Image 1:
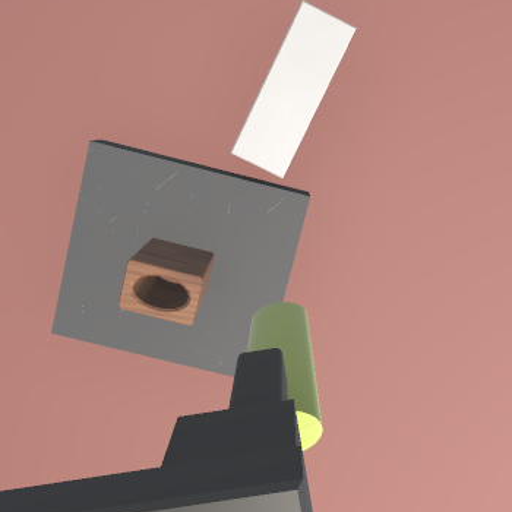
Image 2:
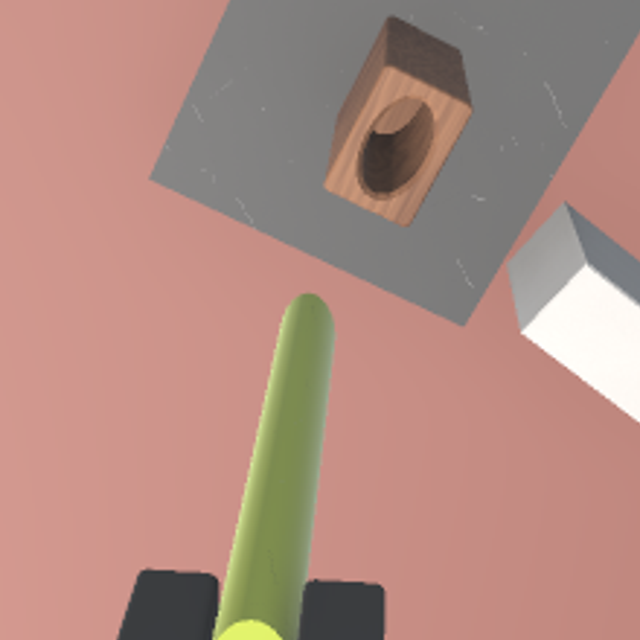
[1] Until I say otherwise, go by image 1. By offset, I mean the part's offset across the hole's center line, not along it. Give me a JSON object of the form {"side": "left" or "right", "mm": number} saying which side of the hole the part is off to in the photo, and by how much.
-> {"side": "right", "mm": 44.3}
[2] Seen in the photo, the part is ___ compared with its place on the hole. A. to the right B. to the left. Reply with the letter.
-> A
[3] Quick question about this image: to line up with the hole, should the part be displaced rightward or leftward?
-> It should be displaced leftward.
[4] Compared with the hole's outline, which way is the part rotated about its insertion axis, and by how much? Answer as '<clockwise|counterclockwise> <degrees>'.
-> counterclockwise 23
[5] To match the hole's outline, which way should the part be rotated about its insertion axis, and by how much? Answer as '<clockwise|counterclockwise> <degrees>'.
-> clockwise 23
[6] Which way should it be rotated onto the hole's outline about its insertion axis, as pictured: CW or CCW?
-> CW
